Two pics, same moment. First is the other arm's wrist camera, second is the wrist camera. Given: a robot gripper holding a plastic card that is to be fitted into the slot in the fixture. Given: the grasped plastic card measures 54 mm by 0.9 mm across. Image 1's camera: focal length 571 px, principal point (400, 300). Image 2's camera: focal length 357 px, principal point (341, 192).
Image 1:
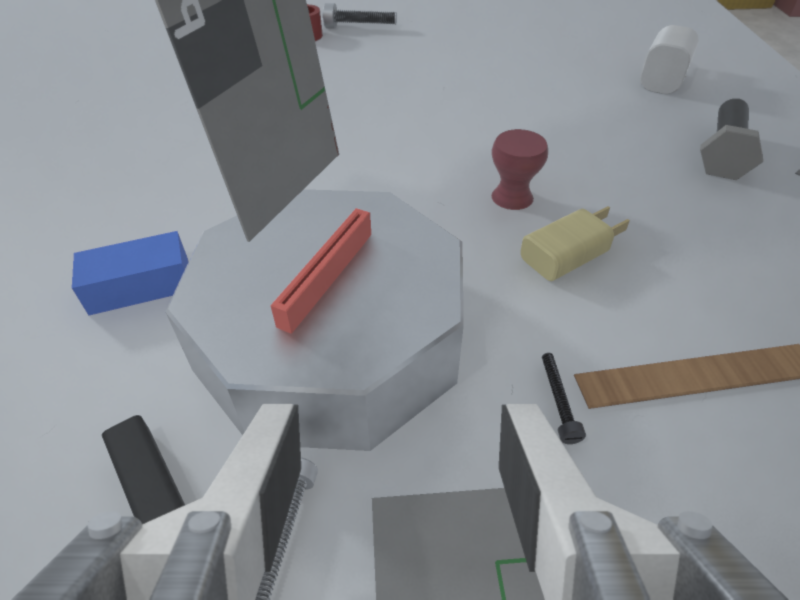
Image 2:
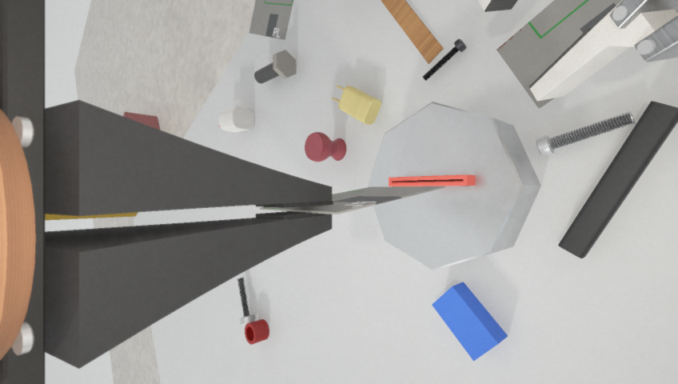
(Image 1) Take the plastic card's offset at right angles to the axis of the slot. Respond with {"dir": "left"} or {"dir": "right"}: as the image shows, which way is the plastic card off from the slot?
{"dir": "left"}
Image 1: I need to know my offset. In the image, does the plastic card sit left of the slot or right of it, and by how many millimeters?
Left of it, 6.0 mm
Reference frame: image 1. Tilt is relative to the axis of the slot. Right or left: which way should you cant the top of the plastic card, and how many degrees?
Right, 6 degrees
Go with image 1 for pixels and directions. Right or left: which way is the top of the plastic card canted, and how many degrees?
Left, 6 degrees
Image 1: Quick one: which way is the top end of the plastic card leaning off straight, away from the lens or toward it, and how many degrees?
Away from the lens, 5°
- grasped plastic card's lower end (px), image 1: (297, 194)
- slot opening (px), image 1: (324, 254)
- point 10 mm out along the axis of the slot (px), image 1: (321, 233)
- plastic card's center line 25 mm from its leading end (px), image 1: (277, 124)
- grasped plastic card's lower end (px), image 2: (405, 187)
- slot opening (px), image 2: (424, 180)
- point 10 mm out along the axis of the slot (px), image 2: (416, 180)
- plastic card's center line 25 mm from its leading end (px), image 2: (379, 192)
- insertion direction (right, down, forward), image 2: [0.70, 0.00, 0.72]
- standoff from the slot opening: 28.3 mm
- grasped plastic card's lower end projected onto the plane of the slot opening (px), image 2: (429, 187)
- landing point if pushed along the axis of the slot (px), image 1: (308, 257)
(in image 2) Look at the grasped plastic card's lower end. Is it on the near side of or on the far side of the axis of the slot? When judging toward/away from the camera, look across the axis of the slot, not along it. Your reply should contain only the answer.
near side
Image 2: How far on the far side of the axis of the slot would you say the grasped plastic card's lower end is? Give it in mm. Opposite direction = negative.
-4.2
